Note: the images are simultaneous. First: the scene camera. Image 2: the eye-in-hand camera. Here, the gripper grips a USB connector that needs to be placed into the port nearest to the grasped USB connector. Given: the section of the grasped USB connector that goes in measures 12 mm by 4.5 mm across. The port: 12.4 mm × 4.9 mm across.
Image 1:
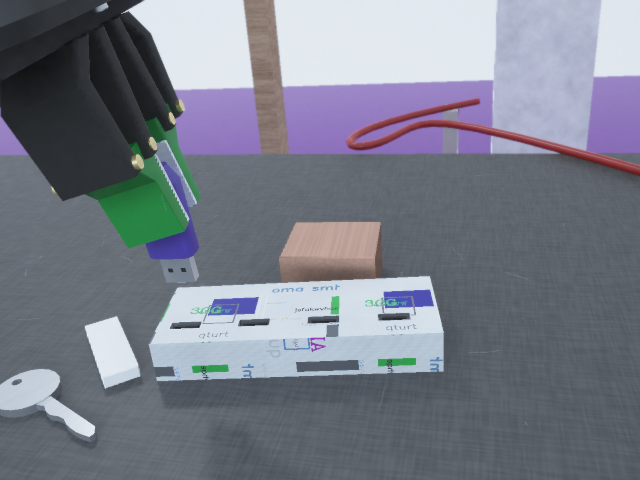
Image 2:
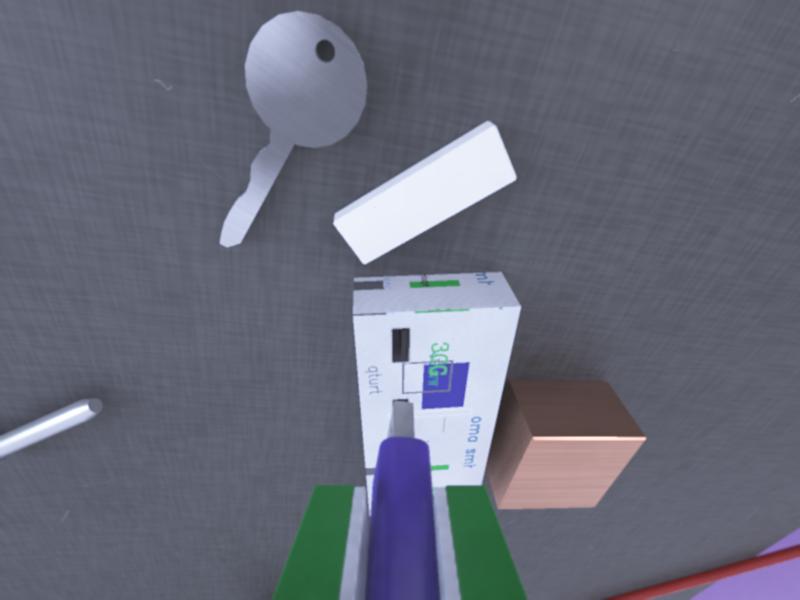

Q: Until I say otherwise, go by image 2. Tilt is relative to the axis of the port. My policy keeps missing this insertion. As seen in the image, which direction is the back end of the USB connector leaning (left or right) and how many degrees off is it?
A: Left, 4 degrees
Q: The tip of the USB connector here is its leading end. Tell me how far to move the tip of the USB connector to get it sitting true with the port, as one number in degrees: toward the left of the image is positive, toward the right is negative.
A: 4°
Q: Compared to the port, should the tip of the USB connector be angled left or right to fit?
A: Left.
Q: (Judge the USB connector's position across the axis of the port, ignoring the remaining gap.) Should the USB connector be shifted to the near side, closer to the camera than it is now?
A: Yes
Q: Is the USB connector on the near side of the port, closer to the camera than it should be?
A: No
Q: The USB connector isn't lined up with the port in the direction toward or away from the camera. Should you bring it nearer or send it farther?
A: Nearer
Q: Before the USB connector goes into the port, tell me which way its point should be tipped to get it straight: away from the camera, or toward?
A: Toward
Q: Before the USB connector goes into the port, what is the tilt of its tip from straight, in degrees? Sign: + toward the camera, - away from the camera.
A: -4°
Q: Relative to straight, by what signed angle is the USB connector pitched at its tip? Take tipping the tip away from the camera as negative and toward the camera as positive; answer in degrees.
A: -4°
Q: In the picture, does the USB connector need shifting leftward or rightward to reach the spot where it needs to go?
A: It needs shifting rightward.
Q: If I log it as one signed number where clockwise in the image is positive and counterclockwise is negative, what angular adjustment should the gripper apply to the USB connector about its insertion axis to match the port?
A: -9°
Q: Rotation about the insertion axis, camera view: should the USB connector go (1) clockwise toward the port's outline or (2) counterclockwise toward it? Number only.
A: 2
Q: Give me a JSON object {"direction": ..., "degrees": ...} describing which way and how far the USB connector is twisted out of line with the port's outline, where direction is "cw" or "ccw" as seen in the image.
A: {"direction": "cw", "degrees": 9}
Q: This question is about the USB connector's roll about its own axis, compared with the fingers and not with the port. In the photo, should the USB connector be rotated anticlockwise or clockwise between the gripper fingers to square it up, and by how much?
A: It should be rotated 9° anticlockwise between the fingers.
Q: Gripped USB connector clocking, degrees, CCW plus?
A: -9°
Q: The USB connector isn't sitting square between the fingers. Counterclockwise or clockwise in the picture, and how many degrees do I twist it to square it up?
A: Counterclockwise, 9°
